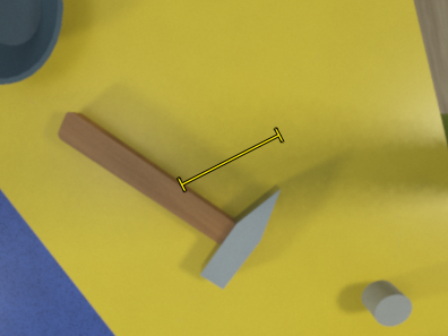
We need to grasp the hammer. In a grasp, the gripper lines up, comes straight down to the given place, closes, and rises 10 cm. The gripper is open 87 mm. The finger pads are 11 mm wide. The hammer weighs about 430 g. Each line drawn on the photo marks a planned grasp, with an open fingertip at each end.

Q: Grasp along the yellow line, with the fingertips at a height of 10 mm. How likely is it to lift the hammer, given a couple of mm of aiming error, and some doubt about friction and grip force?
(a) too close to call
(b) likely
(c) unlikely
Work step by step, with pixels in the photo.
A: Open fingertips: [181, 184] and [278, 135]
Way in: a finger hits the hammer at [173, 181].
Answer: c
